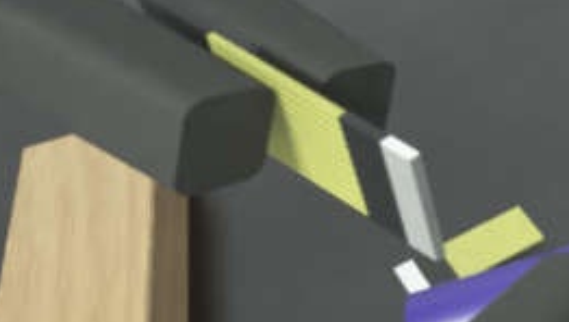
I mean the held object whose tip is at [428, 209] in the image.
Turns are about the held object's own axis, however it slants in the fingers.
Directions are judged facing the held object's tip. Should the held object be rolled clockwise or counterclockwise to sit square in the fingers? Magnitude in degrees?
clockwise, 23°
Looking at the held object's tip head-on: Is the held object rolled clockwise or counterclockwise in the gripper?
counterclockwise
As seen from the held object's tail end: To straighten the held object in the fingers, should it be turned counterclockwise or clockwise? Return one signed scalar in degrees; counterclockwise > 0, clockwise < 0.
23
